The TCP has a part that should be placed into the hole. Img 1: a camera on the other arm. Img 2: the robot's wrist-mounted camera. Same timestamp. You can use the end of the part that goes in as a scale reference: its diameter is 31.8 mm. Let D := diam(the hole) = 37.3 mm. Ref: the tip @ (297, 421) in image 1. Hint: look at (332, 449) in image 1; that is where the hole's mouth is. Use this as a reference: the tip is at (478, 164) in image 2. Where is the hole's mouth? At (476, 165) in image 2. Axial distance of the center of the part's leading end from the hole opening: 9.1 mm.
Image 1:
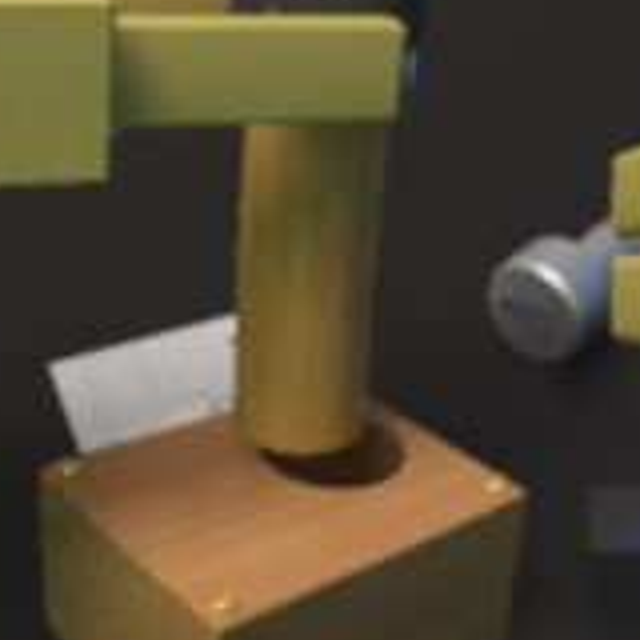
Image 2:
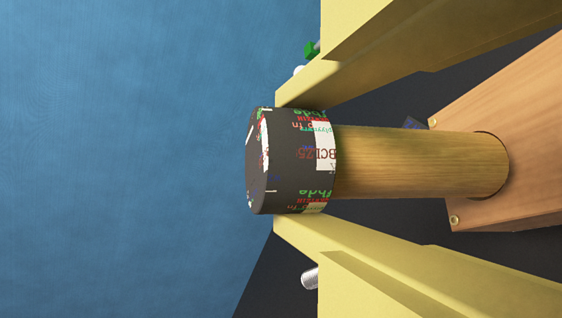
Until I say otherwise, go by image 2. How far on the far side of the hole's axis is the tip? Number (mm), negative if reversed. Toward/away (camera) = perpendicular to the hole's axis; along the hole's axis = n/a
-10
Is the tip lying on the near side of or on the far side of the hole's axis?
near side
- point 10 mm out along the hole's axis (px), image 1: (335, 414)
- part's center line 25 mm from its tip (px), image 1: (302, 327)
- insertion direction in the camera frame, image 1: [-0.17, 0.93, 0.34]
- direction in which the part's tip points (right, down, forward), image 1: [-0.15, 0.94, 0.31]
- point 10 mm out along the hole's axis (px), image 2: (460, 164)
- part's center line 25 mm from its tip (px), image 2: (436, 164)
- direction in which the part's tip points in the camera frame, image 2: [0.96, 0.02, 0.28]
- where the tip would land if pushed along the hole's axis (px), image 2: (492, 165)
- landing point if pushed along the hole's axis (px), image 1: (295, 453)
